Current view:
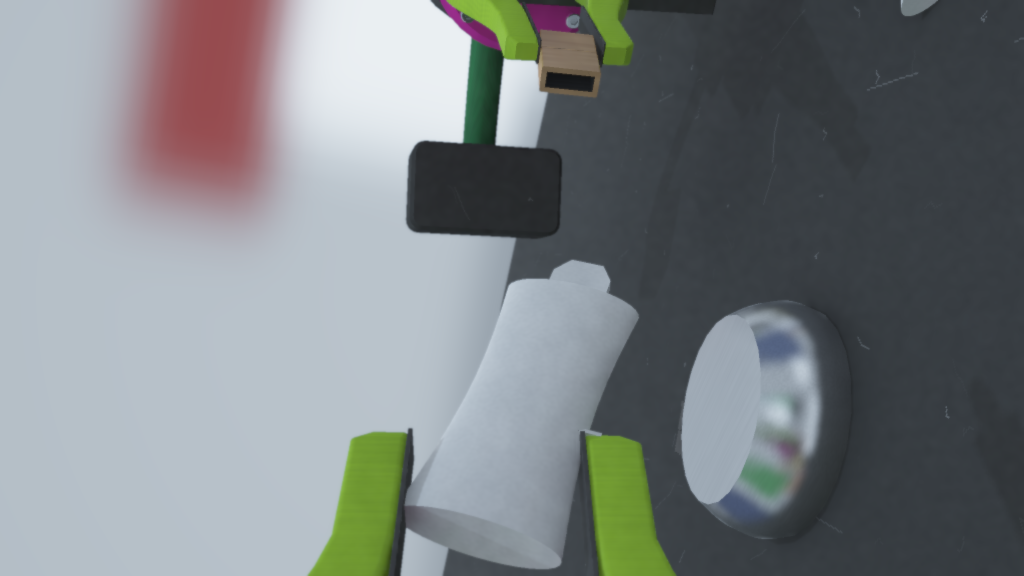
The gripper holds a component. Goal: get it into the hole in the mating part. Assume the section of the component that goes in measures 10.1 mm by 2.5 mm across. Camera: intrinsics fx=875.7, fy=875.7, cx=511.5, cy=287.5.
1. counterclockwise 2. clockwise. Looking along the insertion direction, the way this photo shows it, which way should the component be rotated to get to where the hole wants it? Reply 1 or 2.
2

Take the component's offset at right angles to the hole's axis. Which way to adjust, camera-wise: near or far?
Near.

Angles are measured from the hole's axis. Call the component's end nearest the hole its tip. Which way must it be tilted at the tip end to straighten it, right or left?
left

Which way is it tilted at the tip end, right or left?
right

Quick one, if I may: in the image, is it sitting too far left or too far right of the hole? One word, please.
left

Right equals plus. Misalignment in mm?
-1 mm

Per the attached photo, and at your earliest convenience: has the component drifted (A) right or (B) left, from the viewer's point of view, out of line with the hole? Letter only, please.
B
